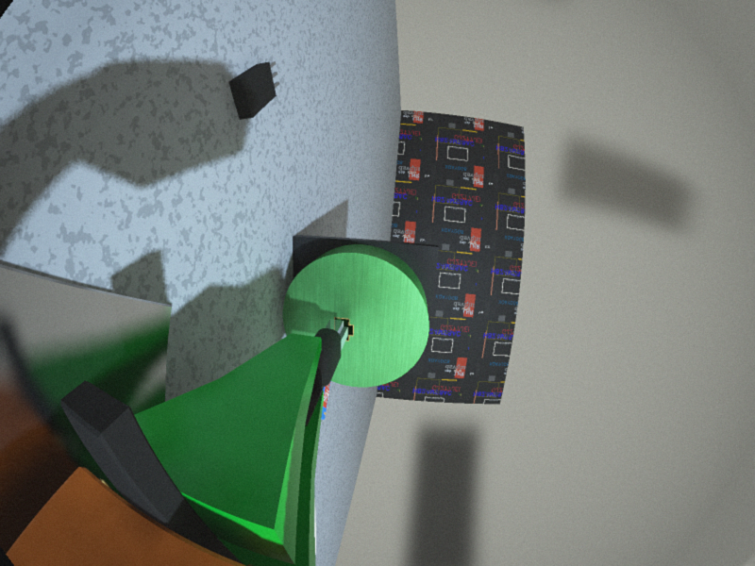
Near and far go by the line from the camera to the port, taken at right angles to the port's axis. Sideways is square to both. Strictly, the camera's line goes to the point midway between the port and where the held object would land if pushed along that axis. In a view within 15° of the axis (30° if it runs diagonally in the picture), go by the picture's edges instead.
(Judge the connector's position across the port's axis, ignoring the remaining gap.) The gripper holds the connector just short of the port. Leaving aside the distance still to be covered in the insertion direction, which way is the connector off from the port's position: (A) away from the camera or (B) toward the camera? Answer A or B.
B
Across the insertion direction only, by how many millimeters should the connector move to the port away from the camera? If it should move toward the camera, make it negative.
+2.3 mm
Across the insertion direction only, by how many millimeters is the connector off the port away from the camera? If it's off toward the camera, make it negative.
-2.3 mm
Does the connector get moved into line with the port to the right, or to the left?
right
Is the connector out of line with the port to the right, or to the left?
left
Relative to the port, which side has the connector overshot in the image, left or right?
Left
